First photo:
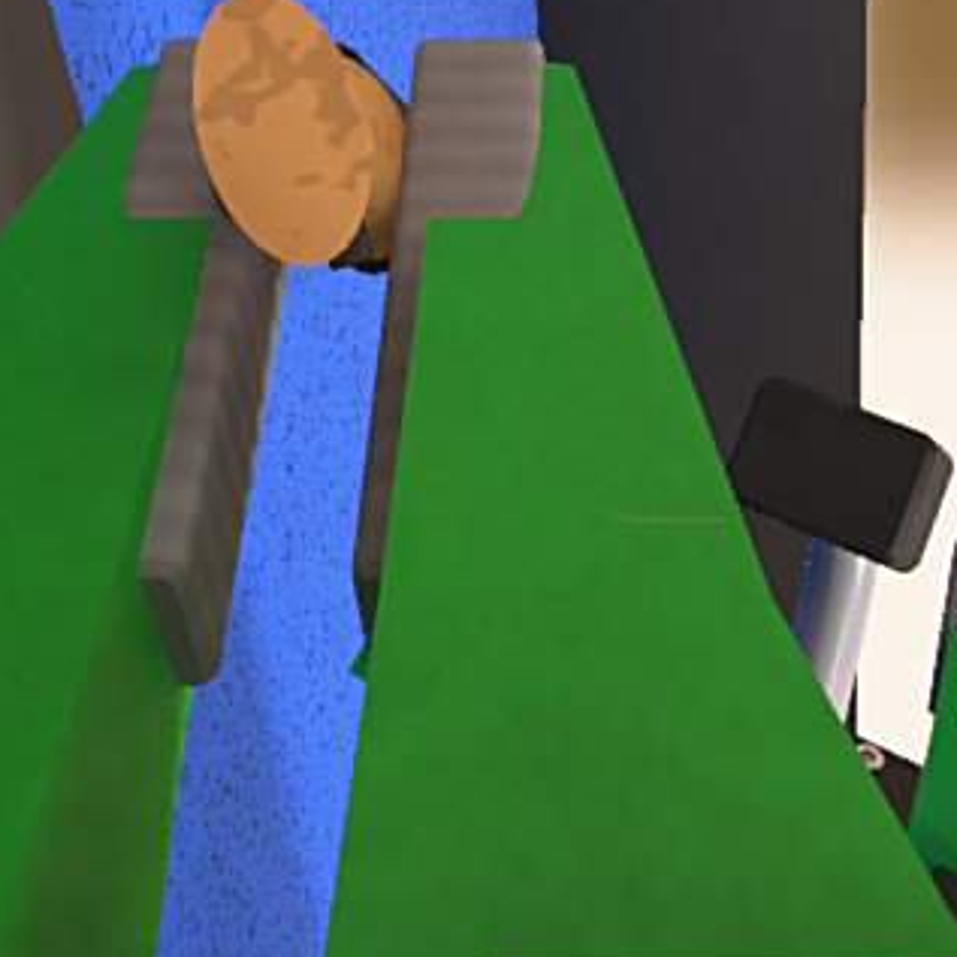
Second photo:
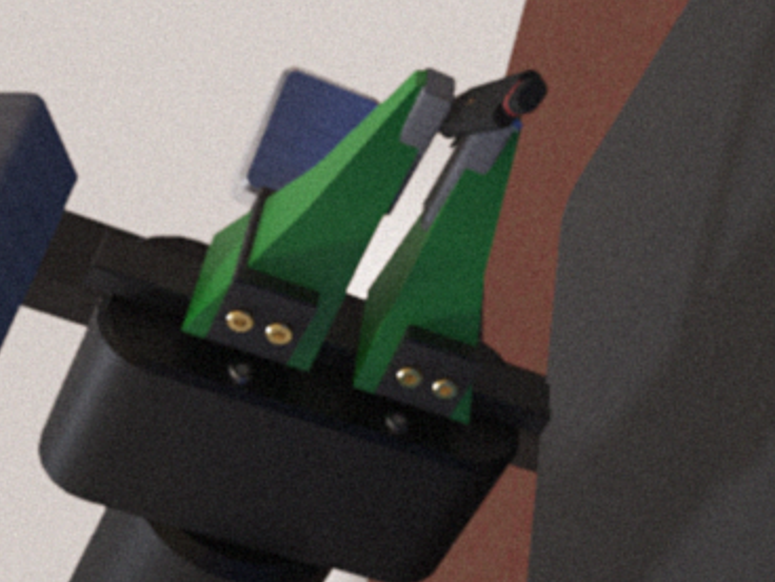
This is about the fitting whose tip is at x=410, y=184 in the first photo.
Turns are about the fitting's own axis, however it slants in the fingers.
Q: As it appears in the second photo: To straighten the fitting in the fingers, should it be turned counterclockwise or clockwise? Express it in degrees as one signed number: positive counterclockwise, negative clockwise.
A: 17
